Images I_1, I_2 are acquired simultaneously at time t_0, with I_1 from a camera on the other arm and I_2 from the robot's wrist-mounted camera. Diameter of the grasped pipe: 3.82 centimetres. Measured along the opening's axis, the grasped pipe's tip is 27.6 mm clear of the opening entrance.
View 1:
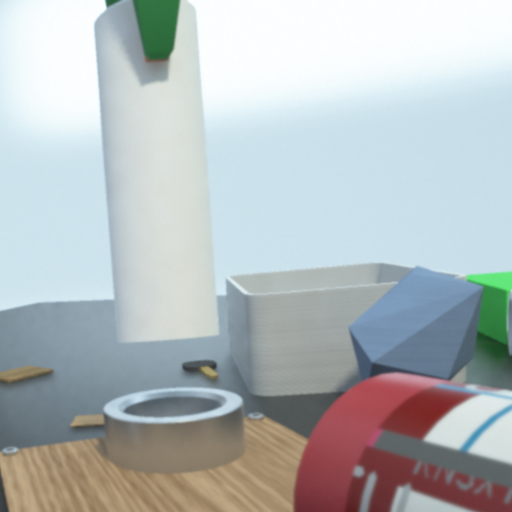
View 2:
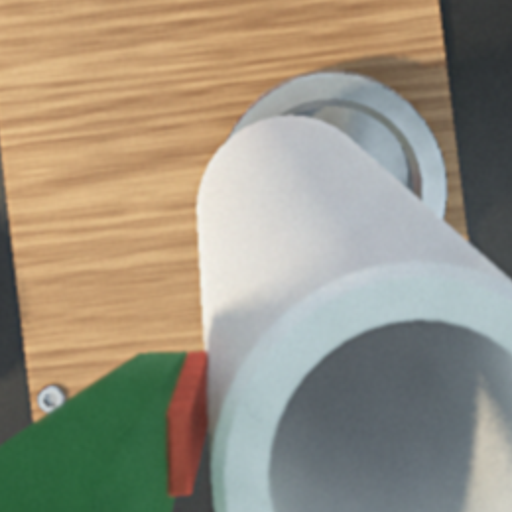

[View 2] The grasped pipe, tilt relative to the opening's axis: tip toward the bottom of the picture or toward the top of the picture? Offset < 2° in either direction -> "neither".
neither
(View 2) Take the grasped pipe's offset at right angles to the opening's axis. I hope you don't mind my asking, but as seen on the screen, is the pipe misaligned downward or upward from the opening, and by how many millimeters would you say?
Upward, 1.2 mm
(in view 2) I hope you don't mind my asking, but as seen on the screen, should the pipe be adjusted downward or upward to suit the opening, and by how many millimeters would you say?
Downward, 1.2 mm
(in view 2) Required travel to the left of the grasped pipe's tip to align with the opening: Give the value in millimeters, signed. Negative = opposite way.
-9.3
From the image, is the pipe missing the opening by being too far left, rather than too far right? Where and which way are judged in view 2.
Yes
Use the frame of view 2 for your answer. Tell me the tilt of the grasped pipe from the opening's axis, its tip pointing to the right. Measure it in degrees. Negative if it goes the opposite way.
-7
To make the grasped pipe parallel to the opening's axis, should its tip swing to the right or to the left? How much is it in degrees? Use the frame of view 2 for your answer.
7° right
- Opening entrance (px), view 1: (171, 403)
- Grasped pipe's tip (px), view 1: (167, 338)
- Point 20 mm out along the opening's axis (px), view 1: (168, 353)
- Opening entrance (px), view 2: (331, 190)
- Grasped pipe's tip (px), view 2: (289, 206)
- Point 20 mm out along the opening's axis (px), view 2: (333, 205)
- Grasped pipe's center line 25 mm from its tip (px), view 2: (302, 234)
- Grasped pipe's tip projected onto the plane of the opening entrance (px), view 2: (291, 184)
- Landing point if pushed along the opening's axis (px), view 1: (172, 409)
